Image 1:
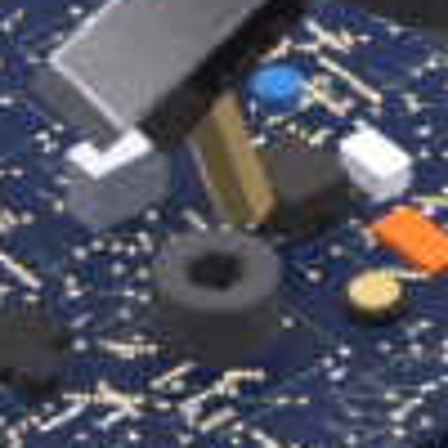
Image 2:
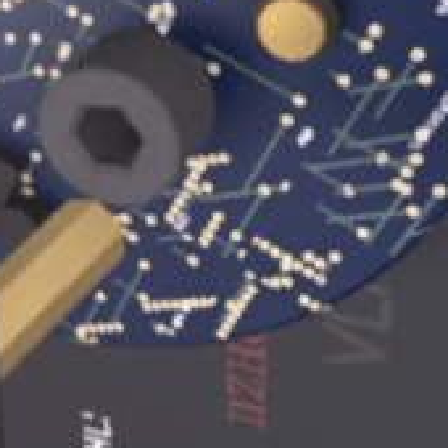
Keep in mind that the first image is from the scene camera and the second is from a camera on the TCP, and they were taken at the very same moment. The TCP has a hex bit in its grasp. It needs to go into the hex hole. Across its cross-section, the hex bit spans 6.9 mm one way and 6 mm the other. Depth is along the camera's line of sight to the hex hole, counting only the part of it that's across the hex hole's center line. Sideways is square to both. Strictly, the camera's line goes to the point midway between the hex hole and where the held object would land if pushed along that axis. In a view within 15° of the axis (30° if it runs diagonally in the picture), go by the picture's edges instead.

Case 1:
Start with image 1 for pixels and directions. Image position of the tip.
(247, 209)
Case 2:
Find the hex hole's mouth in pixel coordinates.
(216, 266)
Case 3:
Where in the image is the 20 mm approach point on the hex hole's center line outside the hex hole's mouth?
(216, 135)
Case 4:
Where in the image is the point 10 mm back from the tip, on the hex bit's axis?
(222, 149)
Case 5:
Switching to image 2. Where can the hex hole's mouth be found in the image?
(105, 140)
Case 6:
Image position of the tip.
(99, 224)
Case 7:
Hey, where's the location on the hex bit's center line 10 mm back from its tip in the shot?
(28, 293)
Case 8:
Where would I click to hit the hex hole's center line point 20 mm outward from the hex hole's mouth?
(8, 249)
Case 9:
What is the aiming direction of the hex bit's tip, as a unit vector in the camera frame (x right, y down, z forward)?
[0.67, -0.60, 0.45]
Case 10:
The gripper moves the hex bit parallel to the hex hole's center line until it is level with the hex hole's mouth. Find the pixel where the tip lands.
(151, 162)
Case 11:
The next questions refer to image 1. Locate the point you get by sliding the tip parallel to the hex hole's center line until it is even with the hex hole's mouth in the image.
(246, 285)
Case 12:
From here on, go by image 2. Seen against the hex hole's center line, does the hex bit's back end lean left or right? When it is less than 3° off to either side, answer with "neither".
left
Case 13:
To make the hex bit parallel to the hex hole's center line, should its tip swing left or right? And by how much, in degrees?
left, 5°
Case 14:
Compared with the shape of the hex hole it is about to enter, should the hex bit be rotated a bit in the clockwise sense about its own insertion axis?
Yes
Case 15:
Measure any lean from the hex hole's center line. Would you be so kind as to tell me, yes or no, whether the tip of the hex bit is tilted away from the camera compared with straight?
No
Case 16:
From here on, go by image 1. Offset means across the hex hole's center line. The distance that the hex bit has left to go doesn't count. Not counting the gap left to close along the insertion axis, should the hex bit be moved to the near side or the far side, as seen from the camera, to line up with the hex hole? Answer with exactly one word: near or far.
far
